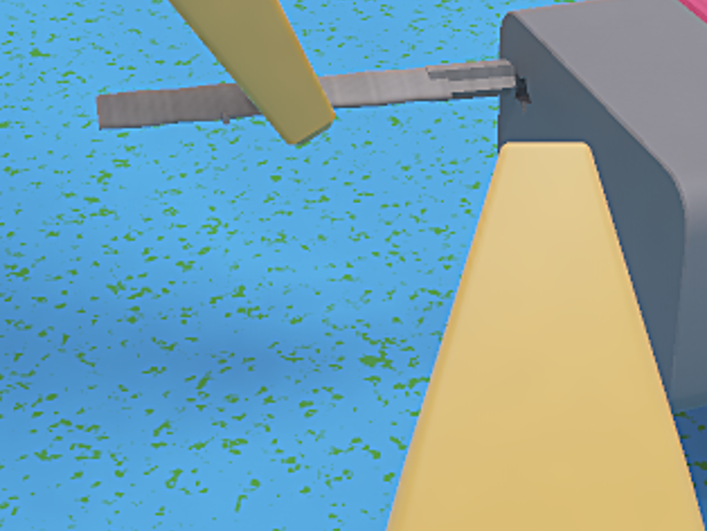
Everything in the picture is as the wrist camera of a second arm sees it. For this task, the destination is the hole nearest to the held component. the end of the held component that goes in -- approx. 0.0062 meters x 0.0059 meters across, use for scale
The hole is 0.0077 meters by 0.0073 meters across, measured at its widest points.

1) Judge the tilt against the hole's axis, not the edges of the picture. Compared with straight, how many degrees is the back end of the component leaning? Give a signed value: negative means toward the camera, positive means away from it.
+6°
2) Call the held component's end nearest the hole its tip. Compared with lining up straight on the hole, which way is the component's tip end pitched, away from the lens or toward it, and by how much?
Toward the lens, 6°
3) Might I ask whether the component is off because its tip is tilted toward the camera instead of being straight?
Yes
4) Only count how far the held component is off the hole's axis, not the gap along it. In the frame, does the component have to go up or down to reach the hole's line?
It has to go down in the frame.
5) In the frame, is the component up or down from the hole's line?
It's up from the line in the frame.
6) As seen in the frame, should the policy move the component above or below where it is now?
Below
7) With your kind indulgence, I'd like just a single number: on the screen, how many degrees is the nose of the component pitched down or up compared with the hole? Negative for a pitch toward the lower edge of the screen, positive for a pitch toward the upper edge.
-4°
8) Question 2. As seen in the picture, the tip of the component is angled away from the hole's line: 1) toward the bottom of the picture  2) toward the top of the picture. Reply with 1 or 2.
1
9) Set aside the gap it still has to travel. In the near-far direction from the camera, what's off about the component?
It's too far from the camera.
